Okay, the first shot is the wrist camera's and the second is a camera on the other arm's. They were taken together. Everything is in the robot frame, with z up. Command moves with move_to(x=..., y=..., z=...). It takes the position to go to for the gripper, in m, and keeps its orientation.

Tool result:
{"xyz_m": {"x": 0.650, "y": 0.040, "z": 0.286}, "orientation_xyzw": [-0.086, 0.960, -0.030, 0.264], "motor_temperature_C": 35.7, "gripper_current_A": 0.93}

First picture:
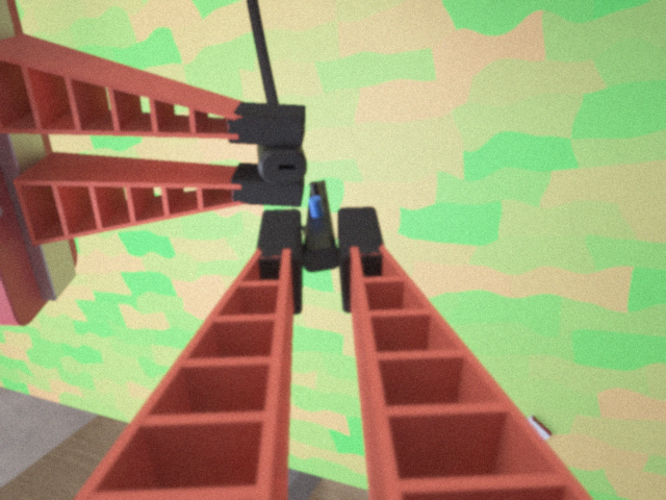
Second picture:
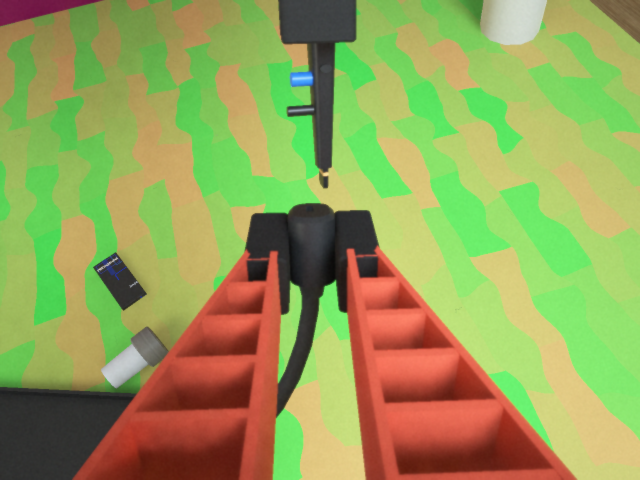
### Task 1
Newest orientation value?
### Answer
[-0.086, 0.960, -0.030, 0.264]
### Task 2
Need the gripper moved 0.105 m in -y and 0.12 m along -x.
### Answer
move_to(x=0.530, y=-0.065, z=0.286)
